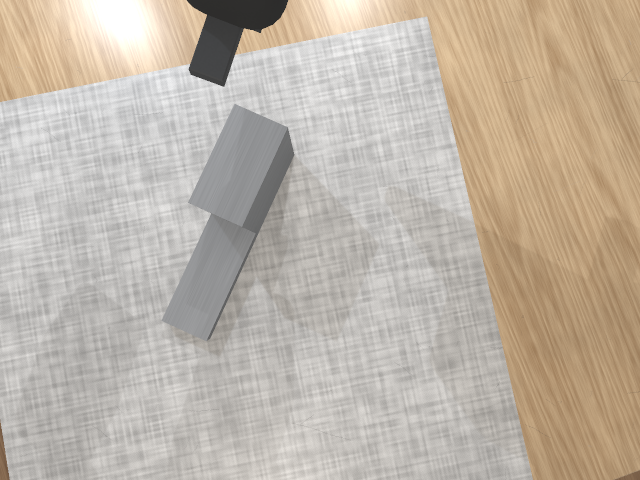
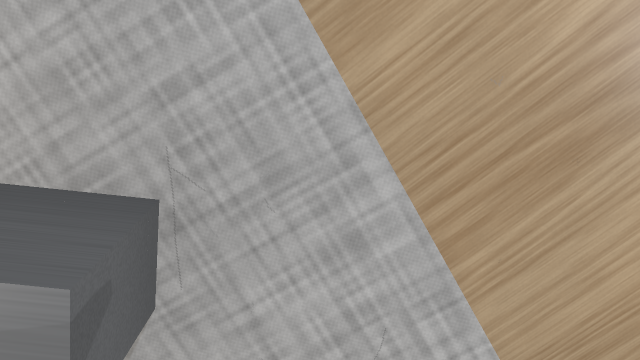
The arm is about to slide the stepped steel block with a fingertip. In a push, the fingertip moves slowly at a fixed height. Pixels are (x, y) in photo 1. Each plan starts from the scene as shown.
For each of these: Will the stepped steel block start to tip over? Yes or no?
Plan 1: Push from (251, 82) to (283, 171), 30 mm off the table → No
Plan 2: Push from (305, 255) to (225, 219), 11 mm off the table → No
